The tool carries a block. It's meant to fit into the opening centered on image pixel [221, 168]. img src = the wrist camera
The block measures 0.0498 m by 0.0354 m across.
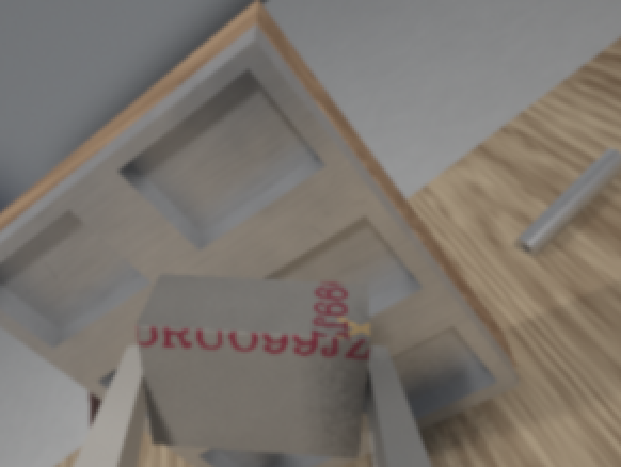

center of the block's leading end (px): x=263, y=338
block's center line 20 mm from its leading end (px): x=253, y=390
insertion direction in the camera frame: [0.00, -0.62, 0.78]
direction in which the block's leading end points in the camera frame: [0.09, -0.54, 0.84]
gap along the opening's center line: 59.3 mm
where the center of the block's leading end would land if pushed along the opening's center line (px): x=266, y=214
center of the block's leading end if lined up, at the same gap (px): x=204, y=286
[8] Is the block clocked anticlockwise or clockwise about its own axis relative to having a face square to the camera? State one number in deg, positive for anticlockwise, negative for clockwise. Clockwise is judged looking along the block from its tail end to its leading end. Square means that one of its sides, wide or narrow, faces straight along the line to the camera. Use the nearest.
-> 8.5
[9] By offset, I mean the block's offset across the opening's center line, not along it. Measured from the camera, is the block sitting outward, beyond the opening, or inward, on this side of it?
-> Outward
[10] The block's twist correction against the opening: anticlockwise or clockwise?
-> The twist correction is anticlockwise.
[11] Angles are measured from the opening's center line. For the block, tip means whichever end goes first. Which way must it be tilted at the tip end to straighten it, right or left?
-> left
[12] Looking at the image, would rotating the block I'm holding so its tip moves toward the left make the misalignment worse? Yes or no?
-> No
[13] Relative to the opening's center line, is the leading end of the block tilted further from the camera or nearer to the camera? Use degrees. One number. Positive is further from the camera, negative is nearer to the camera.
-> 5.2
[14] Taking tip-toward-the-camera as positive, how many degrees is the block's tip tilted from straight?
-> -5.2 degrees
